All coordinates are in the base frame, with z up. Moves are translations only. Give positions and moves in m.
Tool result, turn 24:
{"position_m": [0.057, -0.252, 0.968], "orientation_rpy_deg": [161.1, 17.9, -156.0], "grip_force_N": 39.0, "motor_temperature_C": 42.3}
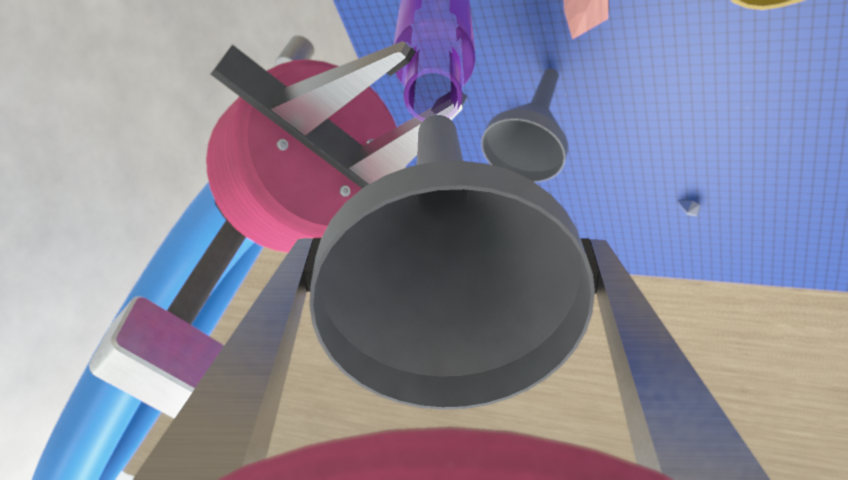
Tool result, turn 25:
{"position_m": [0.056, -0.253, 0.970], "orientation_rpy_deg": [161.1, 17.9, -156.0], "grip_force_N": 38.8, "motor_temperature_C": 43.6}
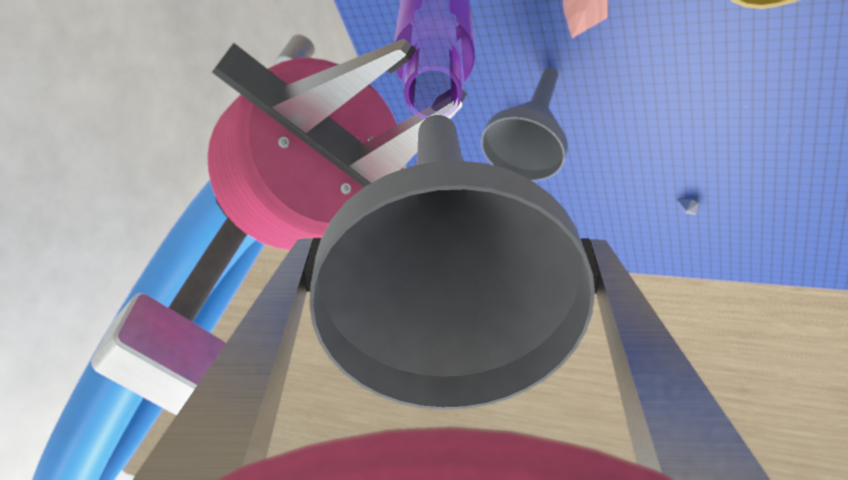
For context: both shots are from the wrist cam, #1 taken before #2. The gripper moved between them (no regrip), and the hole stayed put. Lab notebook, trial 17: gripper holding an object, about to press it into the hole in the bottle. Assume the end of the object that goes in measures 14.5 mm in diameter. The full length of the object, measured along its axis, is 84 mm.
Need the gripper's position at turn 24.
[0.057, -0.252, 0.968]
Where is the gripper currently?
[0.056, -0.253, 0.970]
